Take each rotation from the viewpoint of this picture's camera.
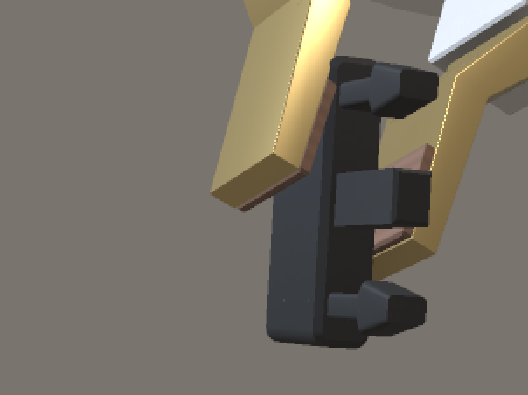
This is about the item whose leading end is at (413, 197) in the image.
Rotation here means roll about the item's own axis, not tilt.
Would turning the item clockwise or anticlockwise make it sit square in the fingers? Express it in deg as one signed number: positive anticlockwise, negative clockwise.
-24
